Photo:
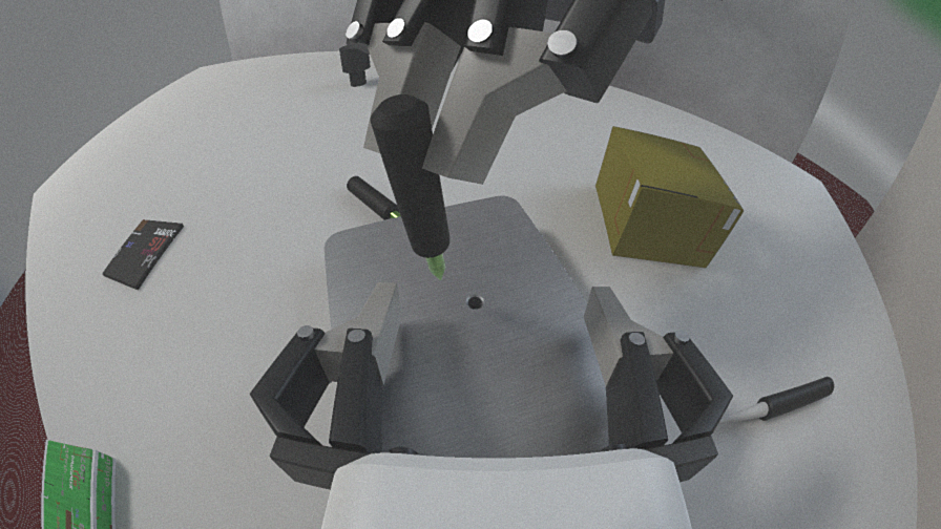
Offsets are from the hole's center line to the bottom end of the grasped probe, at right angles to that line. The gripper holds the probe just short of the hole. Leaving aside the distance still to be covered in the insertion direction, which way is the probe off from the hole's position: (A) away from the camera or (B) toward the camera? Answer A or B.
B
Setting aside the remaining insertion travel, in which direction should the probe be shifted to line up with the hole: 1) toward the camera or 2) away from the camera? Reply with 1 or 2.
2
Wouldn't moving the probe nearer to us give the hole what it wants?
No
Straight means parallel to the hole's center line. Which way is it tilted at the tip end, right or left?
right
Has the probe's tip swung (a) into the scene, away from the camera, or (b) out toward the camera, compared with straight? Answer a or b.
a
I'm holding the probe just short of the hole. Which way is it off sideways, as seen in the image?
Left.
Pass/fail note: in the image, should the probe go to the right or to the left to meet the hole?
To the right
